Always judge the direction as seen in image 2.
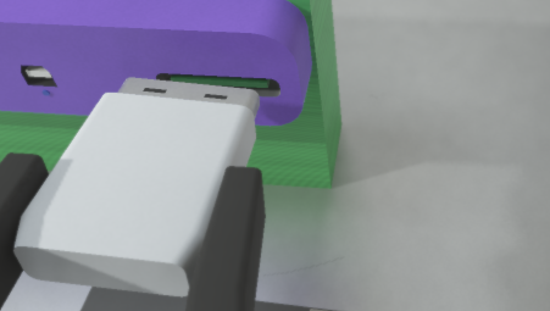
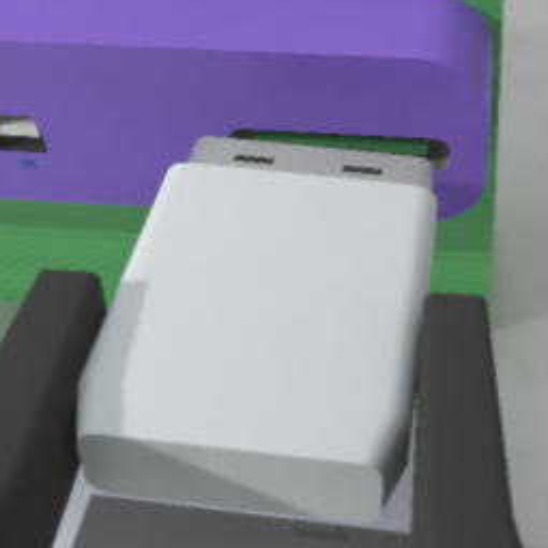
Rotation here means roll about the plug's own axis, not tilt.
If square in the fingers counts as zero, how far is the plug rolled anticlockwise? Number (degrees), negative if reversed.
0.0
